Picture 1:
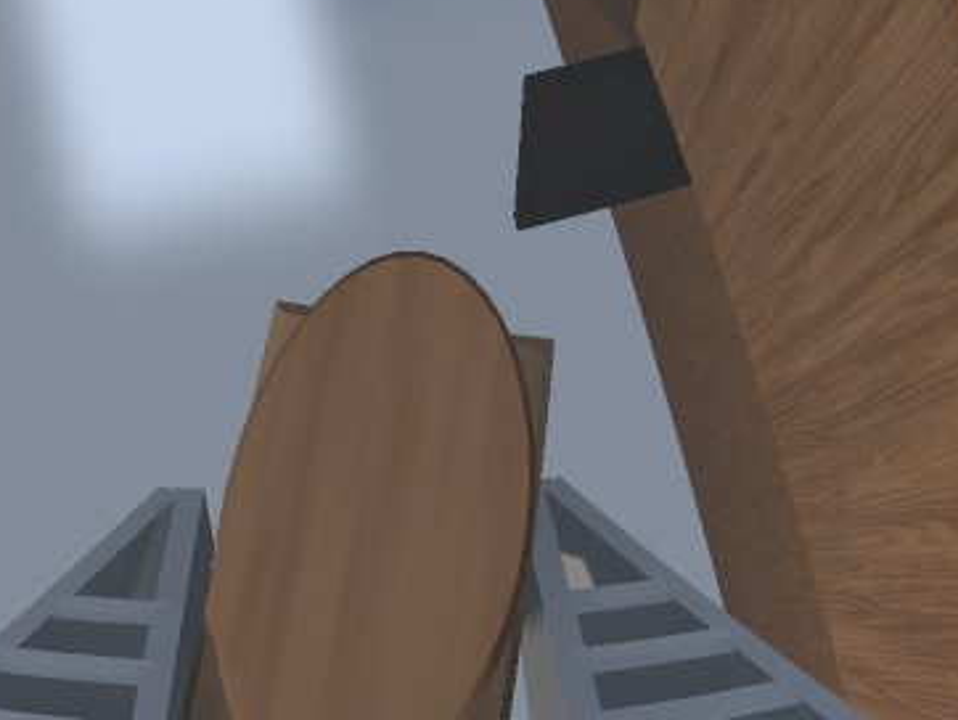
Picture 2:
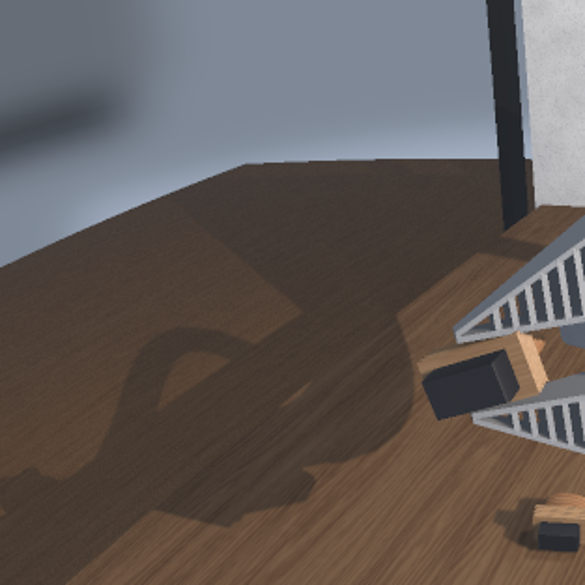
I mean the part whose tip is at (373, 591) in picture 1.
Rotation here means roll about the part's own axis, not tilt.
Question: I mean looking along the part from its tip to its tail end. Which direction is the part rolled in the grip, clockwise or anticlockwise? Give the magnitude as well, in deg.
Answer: 11° anticlockwise
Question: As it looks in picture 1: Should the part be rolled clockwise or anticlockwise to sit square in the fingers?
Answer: Anticlockwise
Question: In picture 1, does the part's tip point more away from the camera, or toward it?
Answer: Away
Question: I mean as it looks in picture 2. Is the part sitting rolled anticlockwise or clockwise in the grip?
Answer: Anticlockwise
